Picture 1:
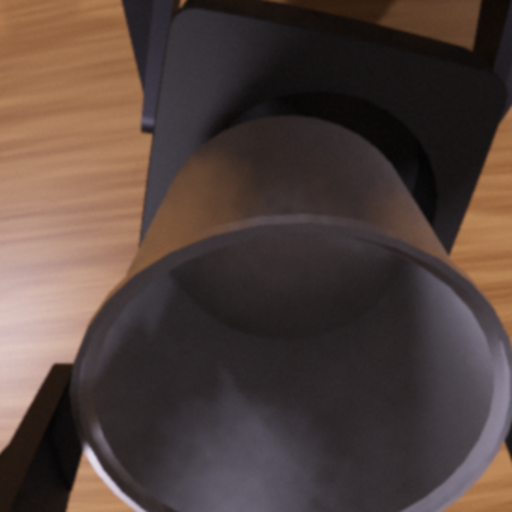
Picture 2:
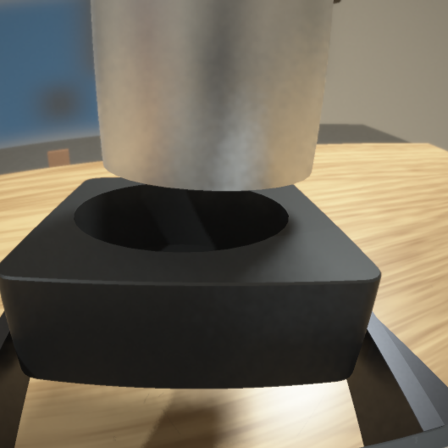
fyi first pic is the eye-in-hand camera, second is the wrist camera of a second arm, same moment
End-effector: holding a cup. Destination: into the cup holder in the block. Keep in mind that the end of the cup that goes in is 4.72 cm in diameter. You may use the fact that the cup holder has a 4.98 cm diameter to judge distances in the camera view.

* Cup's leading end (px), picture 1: (287, 237)
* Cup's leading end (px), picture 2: (207, 159)

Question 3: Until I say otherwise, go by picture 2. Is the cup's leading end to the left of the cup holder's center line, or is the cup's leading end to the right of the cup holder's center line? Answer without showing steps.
Right
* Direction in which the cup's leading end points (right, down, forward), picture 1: [-0.02, -0.50, 0.86]
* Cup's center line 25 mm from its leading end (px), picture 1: (290, 313)

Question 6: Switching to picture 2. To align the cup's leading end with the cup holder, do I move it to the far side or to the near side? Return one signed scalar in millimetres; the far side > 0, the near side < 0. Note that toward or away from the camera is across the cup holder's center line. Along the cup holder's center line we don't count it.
-1.3
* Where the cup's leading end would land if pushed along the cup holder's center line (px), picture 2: (206, 206)
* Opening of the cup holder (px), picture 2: (181, 207)

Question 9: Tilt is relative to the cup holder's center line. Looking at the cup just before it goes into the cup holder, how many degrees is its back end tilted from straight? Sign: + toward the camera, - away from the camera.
+3°

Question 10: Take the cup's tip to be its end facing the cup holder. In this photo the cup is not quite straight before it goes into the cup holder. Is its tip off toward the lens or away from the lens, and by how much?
Away from the lens, 3°
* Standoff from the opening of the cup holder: 11.4 mm
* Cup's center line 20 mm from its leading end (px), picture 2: (210, 70)
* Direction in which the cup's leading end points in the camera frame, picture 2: [-0.01, 0.91, 0.40]

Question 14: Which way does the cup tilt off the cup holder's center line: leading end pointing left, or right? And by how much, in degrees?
Left, 1 degree
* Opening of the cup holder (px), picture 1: (315, 209)
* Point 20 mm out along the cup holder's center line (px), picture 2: (181, 121)
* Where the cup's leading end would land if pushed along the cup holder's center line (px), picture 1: (285, 209)
